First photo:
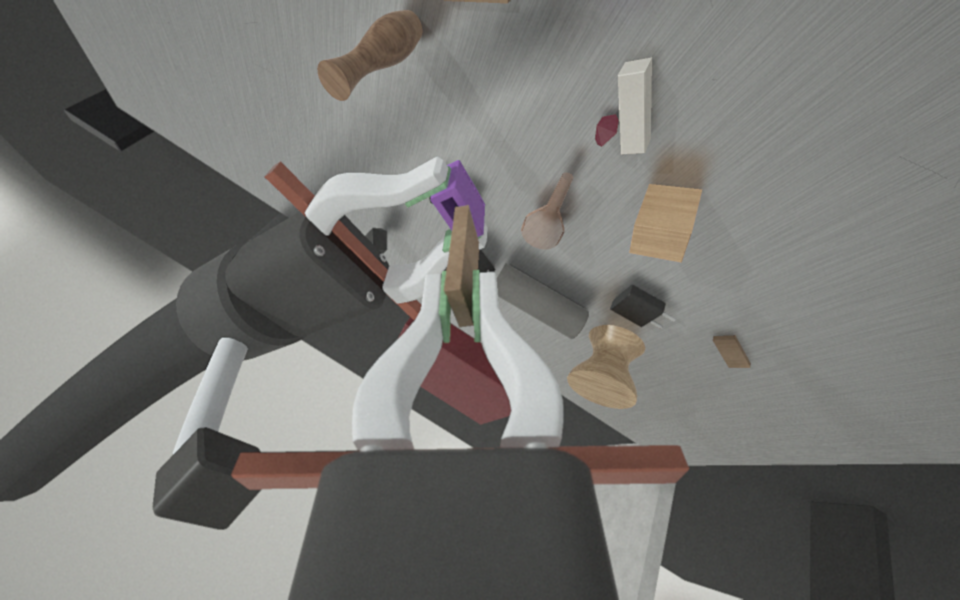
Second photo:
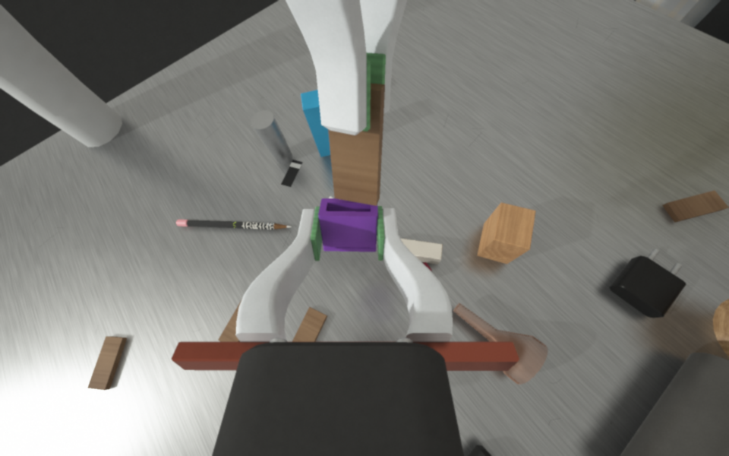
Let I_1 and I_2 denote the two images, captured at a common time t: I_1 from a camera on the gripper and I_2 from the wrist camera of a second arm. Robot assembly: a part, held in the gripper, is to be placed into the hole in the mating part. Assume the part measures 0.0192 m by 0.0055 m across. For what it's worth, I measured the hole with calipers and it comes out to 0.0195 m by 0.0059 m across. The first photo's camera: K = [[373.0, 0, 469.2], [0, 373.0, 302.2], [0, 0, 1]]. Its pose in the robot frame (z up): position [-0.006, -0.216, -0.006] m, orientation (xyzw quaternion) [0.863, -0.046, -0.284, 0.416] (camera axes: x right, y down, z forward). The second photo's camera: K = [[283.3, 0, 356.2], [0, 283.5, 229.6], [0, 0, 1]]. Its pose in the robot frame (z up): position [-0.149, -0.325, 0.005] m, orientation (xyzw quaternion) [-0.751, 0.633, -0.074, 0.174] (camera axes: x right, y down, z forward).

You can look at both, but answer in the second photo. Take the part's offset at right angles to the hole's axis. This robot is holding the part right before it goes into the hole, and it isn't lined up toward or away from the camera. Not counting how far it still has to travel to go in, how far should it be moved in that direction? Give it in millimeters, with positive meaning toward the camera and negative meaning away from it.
+2.5 mm
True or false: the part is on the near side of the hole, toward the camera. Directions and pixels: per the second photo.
False
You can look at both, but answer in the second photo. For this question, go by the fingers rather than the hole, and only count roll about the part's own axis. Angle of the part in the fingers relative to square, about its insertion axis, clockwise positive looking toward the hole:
-12°
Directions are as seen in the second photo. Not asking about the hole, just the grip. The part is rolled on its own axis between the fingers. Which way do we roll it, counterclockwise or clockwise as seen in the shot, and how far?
Clockwise, 12°
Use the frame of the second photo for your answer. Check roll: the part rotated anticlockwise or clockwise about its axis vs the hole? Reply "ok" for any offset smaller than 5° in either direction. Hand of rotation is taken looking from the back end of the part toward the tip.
Clockwise
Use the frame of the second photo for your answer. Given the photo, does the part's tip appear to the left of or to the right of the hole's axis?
Right
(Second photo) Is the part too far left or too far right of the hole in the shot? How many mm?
Right, 3.9 mm
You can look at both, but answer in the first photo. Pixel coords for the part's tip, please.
(467, 225)
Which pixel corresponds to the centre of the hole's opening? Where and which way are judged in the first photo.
(458, 217)
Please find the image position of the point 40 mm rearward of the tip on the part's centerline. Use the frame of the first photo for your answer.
(461, 294)
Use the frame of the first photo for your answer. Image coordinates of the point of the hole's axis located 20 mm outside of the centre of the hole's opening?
(454, 248)
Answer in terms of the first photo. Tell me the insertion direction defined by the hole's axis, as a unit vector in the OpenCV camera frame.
[0.06, -0.74, 0.67]
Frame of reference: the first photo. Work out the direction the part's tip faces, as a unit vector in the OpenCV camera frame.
[0.06, -0.74, 0.67]
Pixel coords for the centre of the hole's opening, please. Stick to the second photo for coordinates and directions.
(348, 207)
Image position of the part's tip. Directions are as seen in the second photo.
(357, 198)
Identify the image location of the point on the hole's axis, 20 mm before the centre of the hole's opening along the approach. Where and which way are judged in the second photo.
(346, 167)
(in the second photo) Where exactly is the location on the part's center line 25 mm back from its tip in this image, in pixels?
(355, 146)
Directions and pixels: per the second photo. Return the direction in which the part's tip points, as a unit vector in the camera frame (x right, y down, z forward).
[0.02, 0.71, 0.70]
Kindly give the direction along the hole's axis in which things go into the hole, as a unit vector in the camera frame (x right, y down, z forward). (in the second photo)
[0.02, 0.71, 0.70]
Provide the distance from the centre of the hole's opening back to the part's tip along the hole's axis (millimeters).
2.6 mm
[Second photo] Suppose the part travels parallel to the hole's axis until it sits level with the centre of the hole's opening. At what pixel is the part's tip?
(357, 203)
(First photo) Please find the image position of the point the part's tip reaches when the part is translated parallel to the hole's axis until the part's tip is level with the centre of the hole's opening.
(468, 221)
